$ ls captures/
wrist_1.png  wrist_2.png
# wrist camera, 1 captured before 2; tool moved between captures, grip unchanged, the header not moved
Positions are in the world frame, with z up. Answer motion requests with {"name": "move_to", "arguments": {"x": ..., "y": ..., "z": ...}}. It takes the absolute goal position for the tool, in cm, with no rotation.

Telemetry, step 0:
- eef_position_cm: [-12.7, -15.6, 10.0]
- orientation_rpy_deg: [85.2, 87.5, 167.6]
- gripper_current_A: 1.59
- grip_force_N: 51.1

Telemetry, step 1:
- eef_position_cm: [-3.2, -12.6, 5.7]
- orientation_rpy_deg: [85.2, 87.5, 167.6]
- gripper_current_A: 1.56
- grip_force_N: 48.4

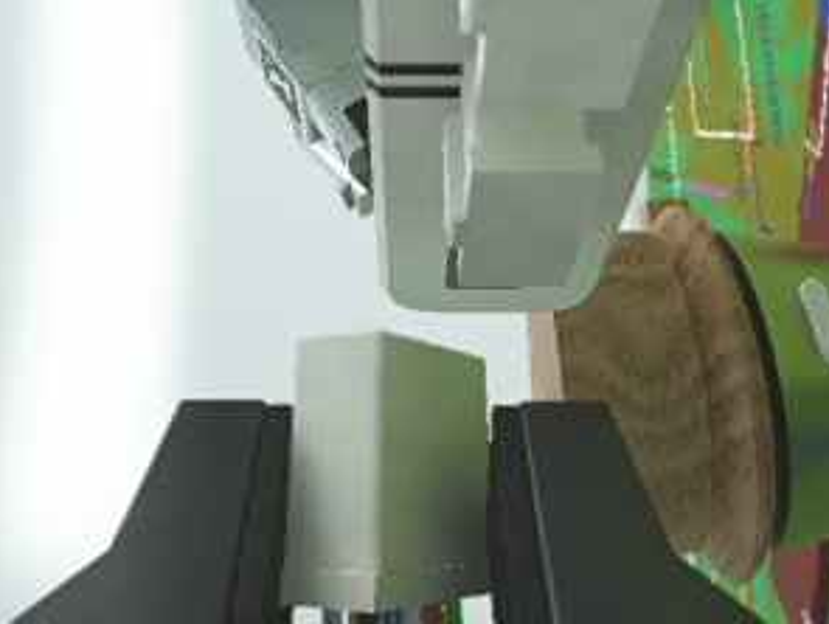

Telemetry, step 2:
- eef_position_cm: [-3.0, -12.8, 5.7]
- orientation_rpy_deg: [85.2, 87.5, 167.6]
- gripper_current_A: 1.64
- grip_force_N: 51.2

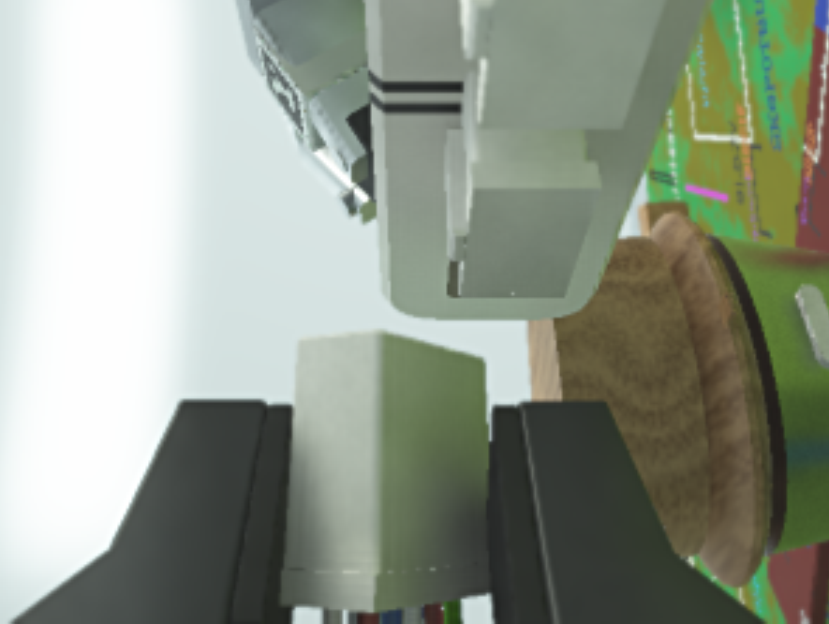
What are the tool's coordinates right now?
[-3.0, -12.8, 5.7]
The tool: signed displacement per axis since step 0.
[9.7, 2.8, -4.3]
